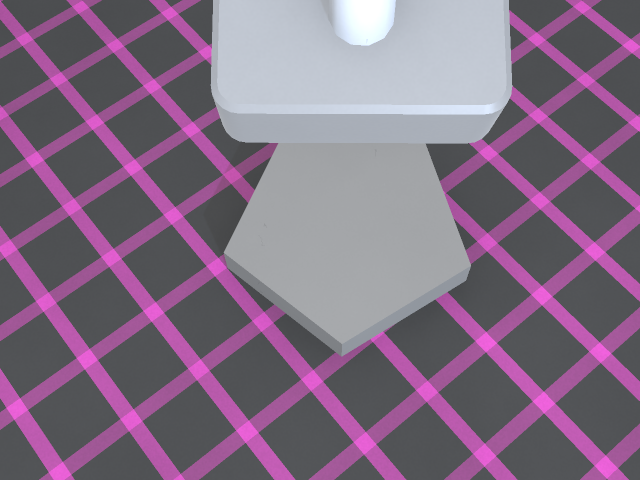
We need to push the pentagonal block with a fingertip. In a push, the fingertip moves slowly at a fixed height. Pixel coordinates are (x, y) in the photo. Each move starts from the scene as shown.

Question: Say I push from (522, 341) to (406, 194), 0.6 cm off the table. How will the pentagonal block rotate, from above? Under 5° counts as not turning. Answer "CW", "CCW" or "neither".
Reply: CCW

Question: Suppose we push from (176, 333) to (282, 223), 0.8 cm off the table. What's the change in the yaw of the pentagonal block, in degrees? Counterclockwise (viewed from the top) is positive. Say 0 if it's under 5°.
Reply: -24

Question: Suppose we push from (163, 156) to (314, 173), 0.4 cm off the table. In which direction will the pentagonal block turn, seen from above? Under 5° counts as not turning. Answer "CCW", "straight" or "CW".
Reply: CW

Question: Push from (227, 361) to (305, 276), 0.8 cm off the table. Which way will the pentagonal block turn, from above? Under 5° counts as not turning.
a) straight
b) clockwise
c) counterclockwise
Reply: a

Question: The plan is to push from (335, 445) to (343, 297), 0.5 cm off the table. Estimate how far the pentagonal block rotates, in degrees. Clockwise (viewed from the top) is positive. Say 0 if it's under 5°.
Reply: 0

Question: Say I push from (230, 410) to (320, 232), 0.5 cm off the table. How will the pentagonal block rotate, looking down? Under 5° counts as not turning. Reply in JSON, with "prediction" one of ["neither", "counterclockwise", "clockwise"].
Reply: {"prediction": "clockwise"}
